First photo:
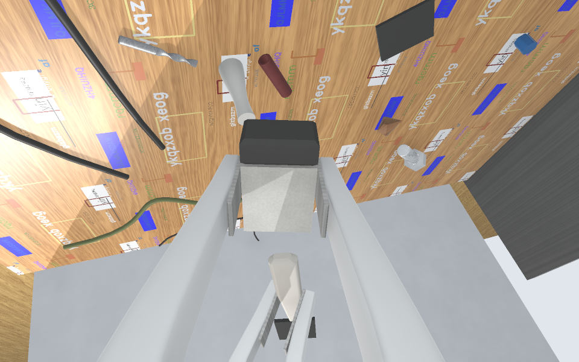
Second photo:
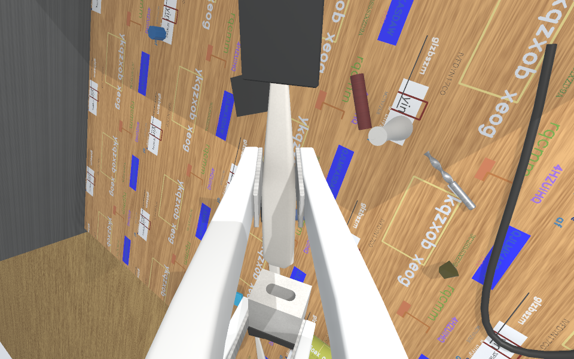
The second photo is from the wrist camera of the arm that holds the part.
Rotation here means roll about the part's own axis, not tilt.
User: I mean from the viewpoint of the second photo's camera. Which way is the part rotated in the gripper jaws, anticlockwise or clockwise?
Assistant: Clockwise
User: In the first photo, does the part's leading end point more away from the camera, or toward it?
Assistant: Toward
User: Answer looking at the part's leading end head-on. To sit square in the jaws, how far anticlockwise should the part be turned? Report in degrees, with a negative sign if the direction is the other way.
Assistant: -21
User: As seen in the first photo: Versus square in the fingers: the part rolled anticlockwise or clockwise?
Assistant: Anticlockwise
